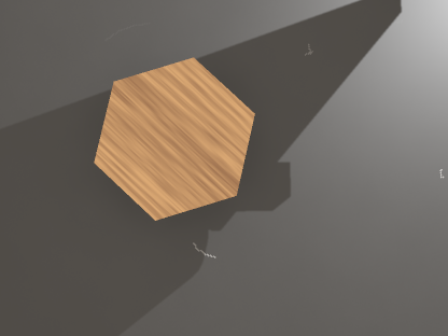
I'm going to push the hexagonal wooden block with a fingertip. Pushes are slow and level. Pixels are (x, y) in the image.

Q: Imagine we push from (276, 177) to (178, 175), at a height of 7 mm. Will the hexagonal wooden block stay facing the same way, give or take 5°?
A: No.

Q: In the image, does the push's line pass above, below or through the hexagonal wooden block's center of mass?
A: Below it

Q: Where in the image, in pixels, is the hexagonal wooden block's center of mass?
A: (175, 140)

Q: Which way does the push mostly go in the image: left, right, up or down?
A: left
